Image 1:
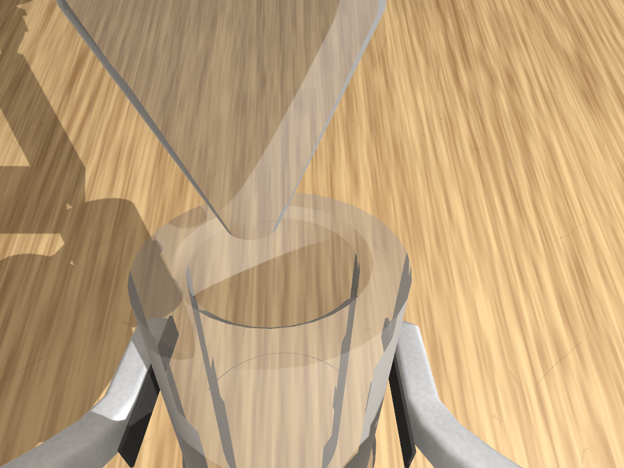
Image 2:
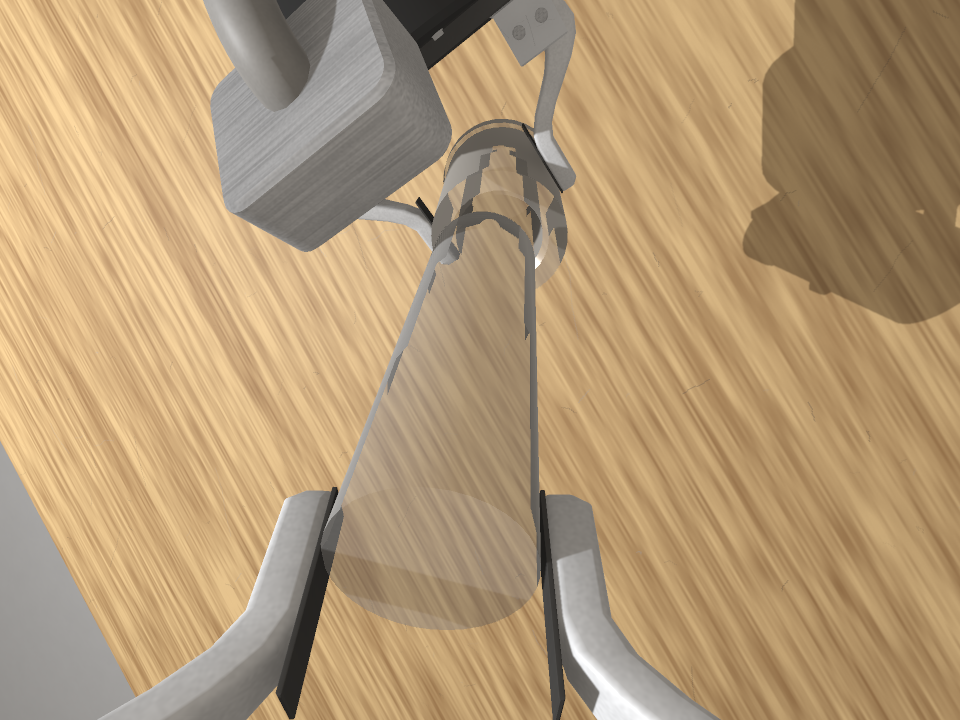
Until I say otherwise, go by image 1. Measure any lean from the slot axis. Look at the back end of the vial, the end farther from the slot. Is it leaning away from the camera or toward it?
Toward it

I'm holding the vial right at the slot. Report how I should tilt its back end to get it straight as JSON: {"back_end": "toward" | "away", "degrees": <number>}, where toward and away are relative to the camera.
{"back_end": "away", "degrees": 3}

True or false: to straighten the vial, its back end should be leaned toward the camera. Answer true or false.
false

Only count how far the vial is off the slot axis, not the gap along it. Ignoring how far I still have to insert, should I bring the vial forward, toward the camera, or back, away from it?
I should bring it back.

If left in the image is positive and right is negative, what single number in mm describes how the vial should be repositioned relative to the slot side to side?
-3.2 mm
